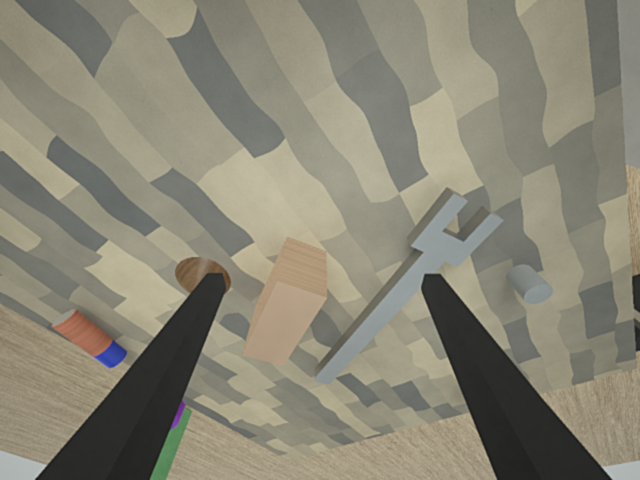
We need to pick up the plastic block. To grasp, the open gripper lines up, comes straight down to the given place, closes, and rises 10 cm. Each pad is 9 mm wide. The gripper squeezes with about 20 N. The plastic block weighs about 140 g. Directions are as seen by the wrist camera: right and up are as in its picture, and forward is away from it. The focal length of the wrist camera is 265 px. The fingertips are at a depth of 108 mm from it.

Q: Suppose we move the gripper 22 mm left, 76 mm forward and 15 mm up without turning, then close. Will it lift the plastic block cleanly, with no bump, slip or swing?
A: No
